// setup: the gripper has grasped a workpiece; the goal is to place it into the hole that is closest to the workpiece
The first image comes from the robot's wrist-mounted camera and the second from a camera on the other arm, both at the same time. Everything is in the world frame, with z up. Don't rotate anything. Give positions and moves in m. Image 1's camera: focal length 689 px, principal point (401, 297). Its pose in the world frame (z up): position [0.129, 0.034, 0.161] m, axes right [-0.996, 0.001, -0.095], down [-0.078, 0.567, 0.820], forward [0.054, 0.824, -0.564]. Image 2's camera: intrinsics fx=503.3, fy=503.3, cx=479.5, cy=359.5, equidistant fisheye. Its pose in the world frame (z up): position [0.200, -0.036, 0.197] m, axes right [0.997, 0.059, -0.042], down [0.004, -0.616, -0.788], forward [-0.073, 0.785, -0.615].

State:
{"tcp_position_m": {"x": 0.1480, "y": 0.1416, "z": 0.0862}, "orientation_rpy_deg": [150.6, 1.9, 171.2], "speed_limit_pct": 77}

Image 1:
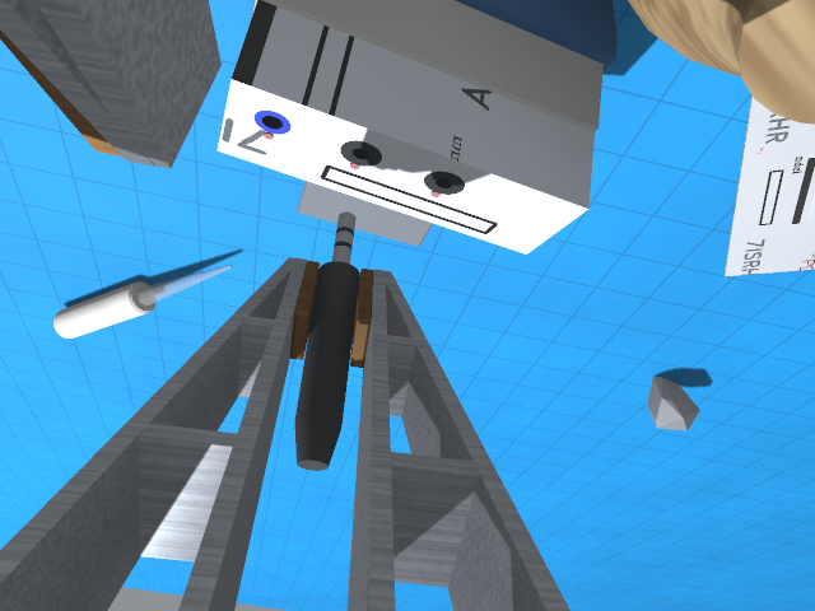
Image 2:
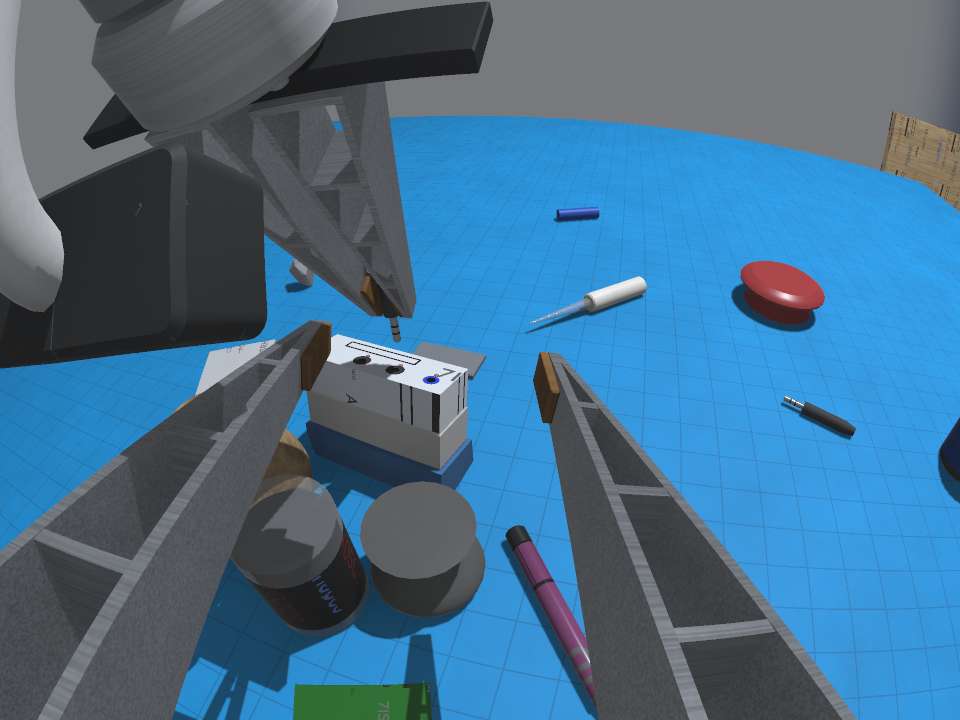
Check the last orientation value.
[150.6, 1.9, 171.2]

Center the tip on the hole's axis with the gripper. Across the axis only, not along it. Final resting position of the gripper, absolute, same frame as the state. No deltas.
{"x": 0.1474, "y": 0.1382, "z": 0.0869}

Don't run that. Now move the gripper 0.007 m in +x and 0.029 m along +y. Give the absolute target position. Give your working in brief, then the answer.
Now at {"x": 0.1480, "y": 0.1416, "z": 0.0862}
Move by {"x": 0.0070, "y": 0.0290, "z": 0.0000}
x: 0.1480 + 0.0070 = 0.1550
y: 0.1416 + 0.0290 = 0.1706
z: 0.0862 + 0.0000 = 0.0862
Answer: {"x": 0.1550, "y": 0.1706, "z": 0.0862}
